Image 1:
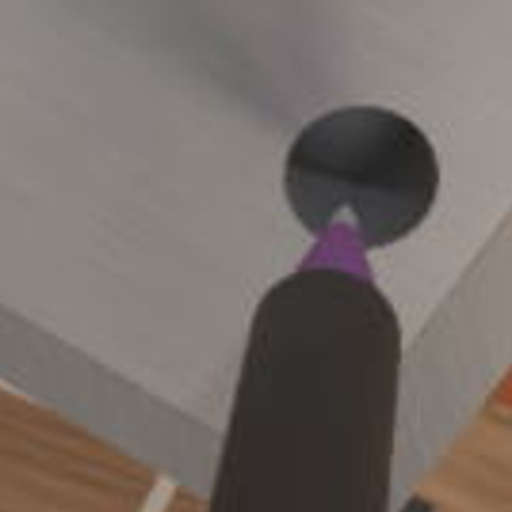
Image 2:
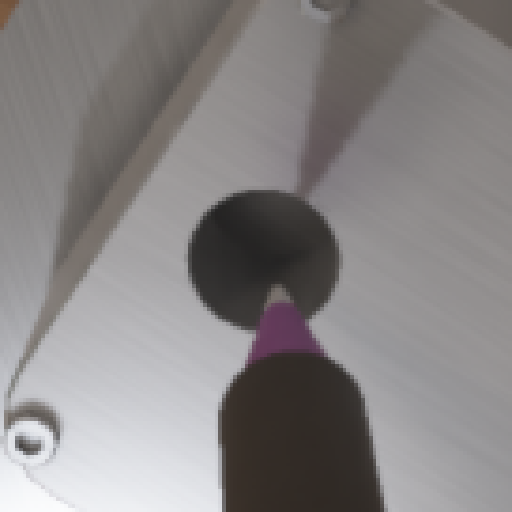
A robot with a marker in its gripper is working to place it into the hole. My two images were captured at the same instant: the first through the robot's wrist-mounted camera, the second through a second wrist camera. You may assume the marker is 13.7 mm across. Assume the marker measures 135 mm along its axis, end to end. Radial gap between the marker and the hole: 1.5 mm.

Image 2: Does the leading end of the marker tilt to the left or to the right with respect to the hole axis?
Left
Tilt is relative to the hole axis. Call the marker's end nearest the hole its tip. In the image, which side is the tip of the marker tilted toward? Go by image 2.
Left
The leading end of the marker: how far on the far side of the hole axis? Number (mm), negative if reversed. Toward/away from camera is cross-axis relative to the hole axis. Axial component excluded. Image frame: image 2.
-0.5
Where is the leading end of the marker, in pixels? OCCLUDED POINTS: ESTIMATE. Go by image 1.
(345, 211)
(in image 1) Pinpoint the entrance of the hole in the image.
(361, 178)
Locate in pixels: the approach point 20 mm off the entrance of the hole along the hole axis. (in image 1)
(371, 252)
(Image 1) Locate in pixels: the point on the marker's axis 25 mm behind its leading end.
(329, 312)
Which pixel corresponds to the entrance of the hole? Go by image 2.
(263, 261)
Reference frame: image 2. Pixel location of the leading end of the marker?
(277, 291)
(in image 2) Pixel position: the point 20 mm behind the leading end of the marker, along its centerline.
(287, 371)
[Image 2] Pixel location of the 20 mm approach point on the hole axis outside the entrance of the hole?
(250, 335)
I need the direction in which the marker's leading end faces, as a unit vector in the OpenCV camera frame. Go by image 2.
[-0.09, -0.28, 0.96]
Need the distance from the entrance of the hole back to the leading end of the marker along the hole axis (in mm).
9.0
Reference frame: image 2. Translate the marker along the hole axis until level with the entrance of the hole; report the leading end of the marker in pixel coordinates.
(282, 260)
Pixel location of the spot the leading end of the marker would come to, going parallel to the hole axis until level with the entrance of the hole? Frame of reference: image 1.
(341, 179)
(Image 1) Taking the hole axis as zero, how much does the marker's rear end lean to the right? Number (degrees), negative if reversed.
-6
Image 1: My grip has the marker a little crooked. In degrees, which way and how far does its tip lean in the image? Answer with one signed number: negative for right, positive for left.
-6°
